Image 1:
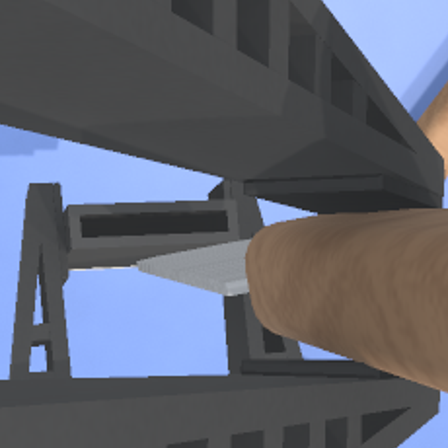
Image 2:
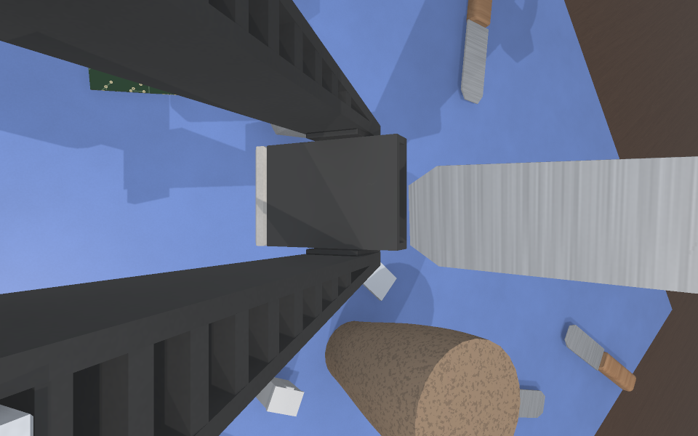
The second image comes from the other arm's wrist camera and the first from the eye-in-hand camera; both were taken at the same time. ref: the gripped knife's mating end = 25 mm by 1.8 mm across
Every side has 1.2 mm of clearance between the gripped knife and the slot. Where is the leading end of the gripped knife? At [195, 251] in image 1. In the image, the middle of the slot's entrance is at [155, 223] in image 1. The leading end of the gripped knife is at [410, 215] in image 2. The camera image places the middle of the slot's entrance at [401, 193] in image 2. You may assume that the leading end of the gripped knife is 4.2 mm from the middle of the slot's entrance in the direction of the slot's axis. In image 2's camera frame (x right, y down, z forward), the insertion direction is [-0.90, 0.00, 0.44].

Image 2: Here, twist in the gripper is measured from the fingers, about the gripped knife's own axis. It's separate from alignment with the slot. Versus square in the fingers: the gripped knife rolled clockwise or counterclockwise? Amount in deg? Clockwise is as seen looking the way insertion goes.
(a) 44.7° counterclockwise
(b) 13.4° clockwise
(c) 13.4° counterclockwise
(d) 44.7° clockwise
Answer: c
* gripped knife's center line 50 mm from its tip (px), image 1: [274, 263]
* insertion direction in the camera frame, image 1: [-0.35, -0.01, 0.94]
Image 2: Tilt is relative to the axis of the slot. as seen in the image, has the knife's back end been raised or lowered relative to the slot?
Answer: it's been lowered.
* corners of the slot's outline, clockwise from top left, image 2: [399, 142], [404, 144], [404, 242], [399, 243]
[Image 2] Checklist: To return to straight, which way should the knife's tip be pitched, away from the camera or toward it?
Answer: The tip should be pitched 8.2° toward the camera.
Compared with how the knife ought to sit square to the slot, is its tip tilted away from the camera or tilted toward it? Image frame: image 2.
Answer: Away from the camera
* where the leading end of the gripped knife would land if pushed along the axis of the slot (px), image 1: [191, 253]
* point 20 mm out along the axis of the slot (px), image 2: [476, 190]
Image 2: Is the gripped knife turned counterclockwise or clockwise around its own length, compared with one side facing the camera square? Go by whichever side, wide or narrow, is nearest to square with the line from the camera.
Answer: counterclockwise
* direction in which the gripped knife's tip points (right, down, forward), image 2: [-0.83, -0.04, 0.56]
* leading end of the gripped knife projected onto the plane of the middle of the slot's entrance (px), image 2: [394, 215]
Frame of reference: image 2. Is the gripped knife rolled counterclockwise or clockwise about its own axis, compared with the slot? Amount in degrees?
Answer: counterclockwise, 8.0°
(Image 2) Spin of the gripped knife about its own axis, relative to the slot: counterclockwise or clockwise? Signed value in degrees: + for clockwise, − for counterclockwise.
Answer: -8.0
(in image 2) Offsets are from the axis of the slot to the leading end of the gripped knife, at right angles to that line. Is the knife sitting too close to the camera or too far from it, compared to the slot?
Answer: Too close
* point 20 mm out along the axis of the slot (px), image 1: [173, 208]
